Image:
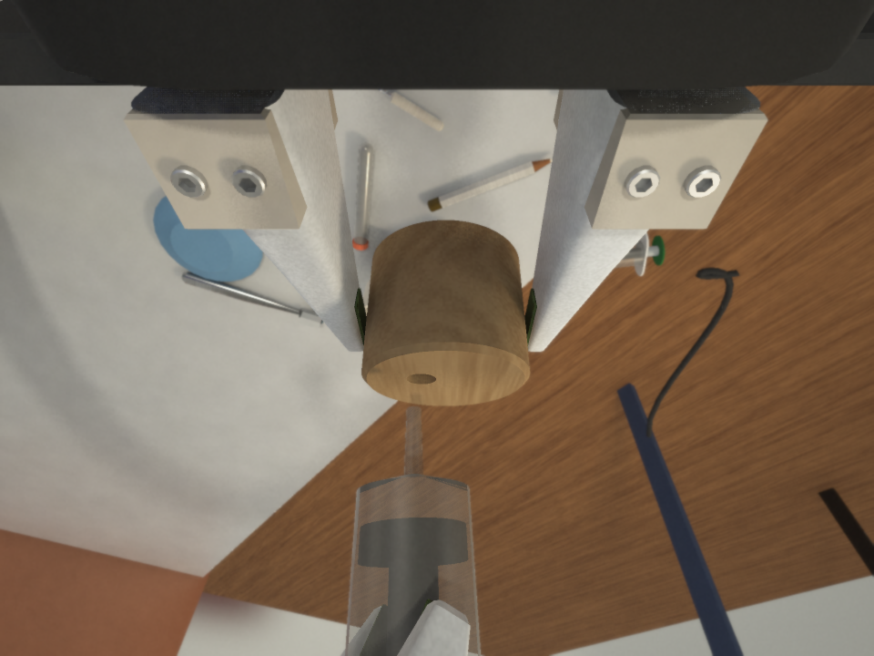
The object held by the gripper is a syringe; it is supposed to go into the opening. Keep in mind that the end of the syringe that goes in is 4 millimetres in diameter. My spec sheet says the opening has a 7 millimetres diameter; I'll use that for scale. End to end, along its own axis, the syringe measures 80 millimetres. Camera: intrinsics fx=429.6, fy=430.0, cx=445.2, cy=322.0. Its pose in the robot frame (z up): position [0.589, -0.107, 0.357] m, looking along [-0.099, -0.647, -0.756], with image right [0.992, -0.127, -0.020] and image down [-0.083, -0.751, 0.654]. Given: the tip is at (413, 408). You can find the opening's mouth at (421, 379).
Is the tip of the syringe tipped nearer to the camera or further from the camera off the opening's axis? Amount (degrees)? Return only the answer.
6 degrees further

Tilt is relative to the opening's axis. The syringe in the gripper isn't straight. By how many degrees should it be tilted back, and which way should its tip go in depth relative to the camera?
6°, tip toward the camera

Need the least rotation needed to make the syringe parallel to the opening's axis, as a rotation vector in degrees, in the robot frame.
[6, -3, -1]

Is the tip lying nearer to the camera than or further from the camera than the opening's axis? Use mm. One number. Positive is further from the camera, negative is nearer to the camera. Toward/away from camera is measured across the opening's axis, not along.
-0.7

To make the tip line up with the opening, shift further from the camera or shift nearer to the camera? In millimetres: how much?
0.7 mm further

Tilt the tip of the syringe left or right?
Right

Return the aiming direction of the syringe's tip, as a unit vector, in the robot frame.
[-0.03, 0.27, -0.96]

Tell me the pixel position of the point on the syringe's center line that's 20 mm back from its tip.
(413, 502)

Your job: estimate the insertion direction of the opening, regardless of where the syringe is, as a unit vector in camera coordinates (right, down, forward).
[0.00, -0.88, 0.47]

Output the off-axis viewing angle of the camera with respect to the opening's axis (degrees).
70

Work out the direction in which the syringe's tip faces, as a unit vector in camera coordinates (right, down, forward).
[-0.04, -0.83, 0.56]

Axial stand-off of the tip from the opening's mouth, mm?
7.4 mm

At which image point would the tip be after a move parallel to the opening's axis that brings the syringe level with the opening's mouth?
(414, 378)

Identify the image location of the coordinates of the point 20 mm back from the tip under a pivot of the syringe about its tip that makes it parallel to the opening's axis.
(410, 504)

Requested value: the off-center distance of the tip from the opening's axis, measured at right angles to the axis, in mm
1.7
